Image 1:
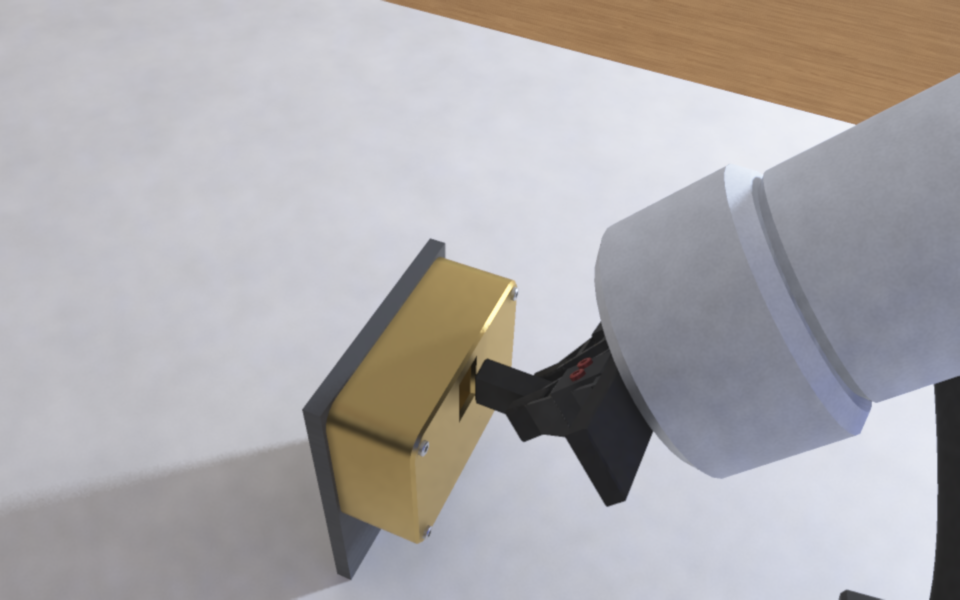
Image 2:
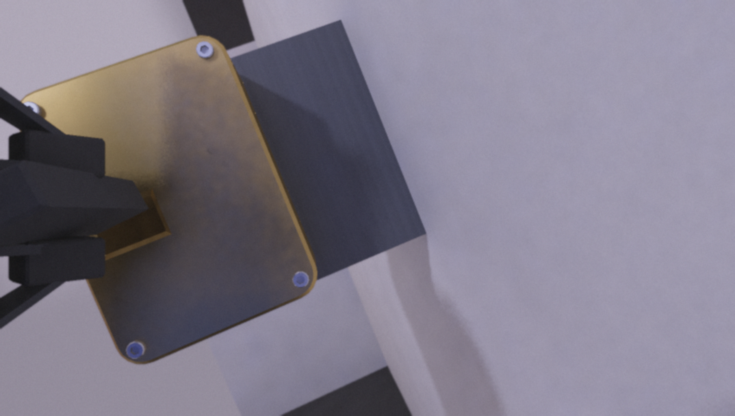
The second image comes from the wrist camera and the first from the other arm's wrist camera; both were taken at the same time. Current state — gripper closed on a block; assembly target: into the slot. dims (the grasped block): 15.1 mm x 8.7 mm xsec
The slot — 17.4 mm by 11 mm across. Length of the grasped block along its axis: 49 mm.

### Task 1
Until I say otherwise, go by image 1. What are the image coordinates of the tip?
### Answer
(479, 380)

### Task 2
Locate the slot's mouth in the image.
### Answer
(467, 389)

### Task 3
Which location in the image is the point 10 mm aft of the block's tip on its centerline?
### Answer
(507, 390)

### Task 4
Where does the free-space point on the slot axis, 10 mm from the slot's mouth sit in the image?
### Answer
(495, 399)

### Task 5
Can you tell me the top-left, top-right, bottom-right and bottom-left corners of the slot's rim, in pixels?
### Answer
(475, 360), (474, 394), (460, 417), (460, 384)

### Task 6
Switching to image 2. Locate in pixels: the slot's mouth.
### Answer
(126, 225)

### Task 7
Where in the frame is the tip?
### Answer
(115, 207)

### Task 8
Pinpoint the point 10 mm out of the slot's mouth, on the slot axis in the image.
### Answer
(110, 226)

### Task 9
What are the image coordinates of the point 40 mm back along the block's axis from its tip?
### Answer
(24, 205)

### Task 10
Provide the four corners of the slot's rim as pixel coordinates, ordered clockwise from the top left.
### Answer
(87, 218), (148, 195), (164, 231), (103, 255)

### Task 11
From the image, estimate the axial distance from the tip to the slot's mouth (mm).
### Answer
1.9 mm

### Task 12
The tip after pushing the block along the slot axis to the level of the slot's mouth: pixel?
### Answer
(118, 207)

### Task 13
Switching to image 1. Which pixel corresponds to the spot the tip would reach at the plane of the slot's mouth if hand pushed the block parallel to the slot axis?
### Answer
(474, 378)

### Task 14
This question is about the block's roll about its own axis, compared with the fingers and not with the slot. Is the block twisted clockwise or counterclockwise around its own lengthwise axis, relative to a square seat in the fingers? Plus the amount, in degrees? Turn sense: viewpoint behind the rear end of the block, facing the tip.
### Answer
Counterclockwise, 28 degrees

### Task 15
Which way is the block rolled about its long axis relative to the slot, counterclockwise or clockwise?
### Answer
Counterclockwise

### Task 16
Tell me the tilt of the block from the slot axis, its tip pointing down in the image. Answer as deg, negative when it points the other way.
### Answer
-1

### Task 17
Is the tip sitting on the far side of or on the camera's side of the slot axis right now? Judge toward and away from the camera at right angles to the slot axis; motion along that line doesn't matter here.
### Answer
Far side

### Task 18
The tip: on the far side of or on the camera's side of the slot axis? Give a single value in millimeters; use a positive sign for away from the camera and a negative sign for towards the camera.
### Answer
3.2

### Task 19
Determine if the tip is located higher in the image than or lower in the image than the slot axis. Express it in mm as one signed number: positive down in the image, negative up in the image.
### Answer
-4.2

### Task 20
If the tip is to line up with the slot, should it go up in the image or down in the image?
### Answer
Down

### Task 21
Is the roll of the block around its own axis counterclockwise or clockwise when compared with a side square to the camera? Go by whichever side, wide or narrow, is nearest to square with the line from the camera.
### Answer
Clockwise
